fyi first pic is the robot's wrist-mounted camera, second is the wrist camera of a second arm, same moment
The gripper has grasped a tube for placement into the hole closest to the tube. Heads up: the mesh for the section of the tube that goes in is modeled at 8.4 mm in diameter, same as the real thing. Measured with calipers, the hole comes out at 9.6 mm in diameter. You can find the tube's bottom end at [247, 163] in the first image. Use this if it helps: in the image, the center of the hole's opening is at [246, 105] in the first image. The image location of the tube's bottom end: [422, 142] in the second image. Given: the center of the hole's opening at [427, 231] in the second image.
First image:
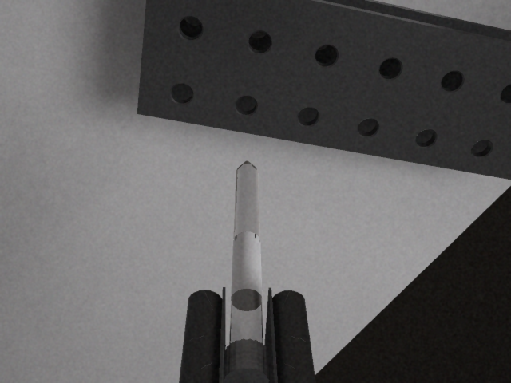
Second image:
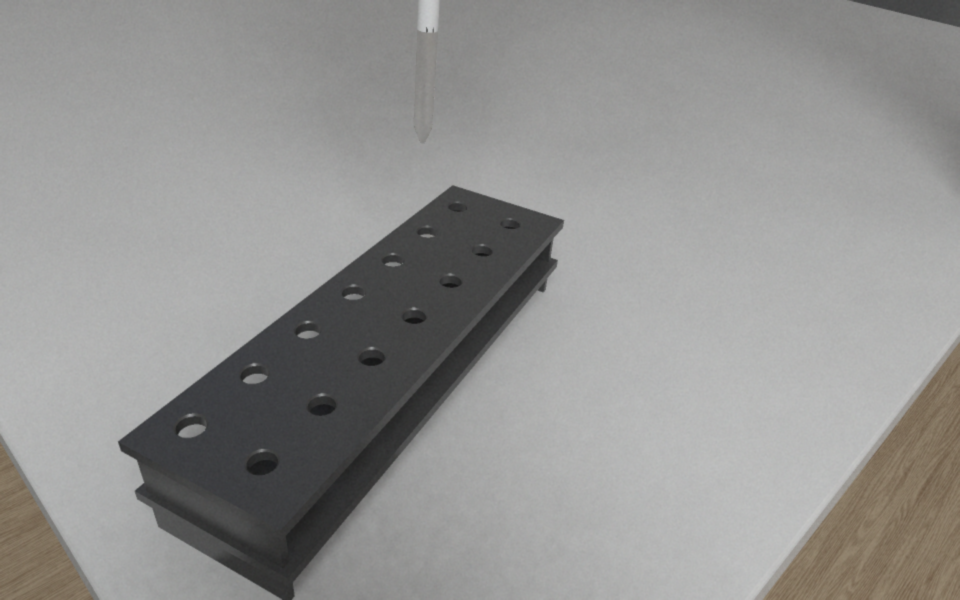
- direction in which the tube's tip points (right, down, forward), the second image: [-0.10, 0.80, 0.59]
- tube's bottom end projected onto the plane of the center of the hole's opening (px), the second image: [420, 229]
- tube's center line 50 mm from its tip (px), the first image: [246, 245]
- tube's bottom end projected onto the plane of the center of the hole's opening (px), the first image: [246, 113]
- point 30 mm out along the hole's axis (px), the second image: [429, 174]
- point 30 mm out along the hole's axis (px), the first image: [246, 136]

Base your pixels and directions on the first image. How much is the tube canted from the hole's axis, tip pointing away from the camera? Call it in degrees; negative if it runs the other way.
1

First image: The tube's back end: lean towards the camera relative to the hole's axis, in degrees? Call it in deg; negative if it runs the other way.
1

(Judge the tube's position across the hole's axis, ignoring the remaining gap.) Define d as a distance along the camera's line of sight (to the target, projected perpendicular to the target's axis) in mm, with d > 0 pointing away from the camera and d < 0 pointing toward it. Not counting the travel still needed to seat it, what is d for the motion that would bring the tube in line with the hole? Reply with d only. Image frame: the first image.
-3.7

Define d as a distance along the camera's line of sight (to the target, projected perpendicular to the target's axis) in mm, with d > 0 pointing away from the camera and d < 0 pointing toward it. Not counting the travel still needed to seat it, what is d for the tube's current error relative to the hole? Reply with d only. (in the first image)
3.7
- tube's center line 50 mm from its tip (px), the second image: [427, 26]
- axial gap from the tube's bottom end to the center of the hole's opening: 44.8 mm
